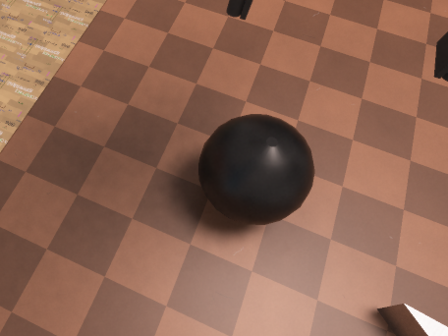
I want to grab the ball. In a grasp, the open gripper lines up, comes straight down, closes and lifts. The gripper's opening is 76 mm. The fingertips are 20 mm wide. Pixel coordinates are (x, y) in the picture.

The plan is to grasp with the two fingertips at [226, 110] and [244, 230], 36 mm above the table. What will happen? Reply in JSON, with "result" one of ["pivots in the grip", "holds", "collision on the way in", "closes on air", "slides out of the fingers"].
{"result": "holds"}
